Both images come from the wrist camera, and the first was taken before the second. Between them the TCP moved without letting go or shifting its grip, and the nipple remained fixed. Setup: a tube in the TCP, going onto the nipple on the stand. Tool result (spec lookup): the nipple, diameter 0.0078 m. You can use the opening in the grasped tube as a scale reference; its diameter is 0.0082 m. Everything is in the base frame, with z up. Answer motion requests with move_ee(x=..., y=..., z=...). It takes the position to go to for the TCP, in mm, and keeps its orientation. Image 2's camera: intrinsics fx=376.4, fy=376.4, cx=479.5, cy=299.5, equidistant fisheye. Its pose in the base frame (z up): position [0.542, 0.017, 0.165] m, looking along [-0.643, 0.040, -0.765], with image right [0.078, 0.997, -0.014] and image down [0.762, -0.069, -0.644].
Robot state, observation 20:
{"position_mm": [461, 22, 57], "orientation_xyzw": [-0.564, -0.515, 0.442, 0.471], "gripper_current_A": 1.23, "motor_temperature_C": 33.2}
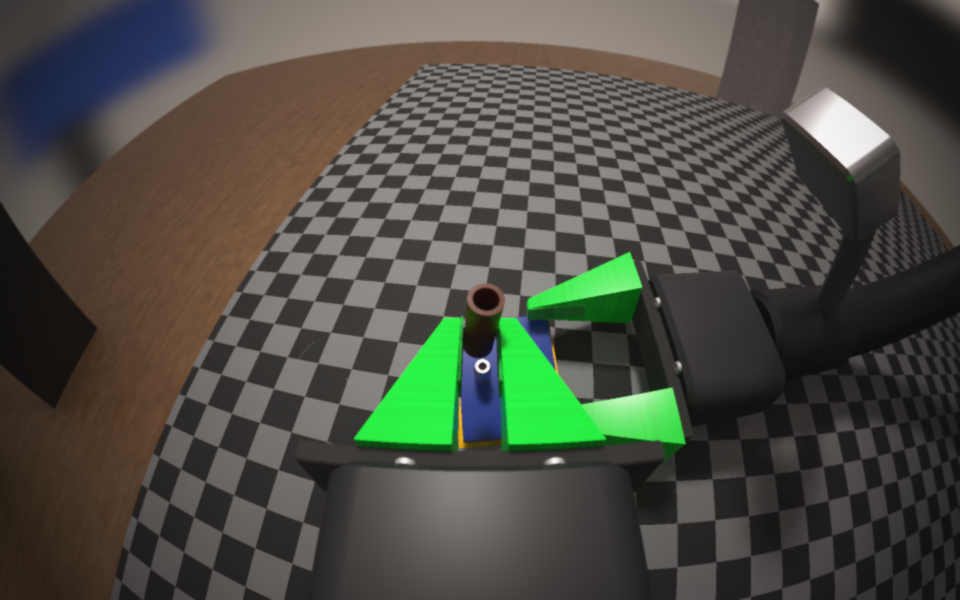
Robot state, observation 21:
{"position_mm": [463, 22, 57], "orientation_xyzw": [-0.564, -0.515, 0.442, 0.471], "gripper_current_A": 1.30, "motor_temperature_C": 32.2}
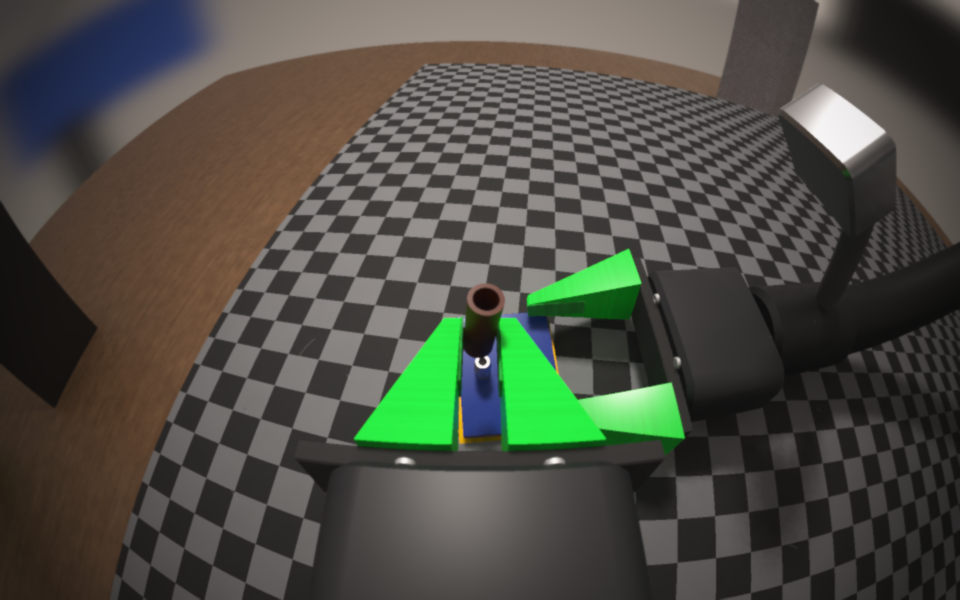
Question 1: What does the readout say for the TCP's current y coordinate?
22
